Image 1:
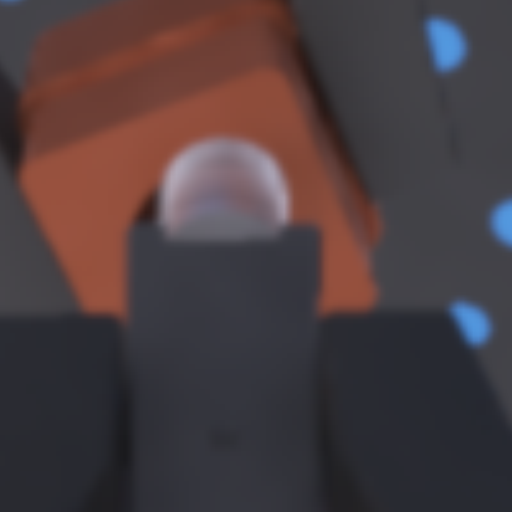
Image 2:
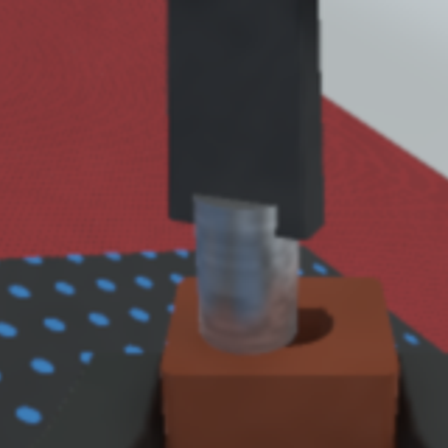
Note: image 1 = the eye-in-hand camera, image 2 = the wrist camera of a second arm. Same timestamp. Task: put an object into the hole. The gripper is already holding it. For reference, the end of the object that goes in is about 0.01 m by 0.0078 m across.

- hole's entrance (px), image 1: x=201, y=238
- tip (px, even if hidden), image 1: x=223, y=195
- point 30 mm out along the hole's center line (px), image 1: x=199, y=423
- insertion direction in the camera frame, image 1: [-0.02, -0.50, 0.87]
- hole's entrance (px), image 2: x=279, y=321
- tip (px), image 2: x=248, y=332
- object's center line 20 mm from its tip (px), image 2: x=244, y=139
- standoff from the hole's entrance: 0 mm
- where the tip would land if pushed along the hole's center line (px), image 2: x=248, y=333
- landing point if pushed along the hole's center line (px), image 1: x=223, y=194
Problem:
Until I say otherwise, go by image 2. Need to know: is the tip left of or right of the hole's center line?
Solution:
left
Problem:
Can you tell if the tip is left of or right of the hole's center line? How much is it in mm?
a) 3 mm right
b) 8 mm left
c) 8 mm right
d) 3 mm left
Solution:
d
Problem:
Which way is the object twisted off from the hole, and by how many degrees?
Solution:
Clockwise, 22°
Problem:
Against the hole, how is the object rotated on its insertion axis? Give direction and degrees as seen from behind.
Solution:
Clockwise 22°
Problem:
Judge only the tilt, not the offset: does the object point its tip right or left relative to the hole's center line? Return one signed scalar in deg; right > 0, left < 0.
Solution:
0
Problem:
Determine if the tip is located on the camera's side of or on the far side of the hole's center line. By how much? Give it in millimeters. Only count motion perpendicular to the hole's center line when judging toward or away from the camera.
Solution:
3 mm to the camera's side
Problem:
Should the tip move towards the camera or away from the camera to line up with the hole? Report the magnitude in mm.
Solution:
3 mm away
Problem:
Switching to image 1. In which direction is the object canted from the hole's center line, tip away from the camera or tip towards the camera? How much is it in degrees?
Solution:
1° away
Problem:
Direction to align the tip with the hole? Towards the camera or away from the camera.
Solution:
away
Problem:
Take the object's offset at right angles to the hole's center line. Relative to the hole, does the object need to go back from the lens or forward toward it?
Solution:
Back from the lens, 4 mm.
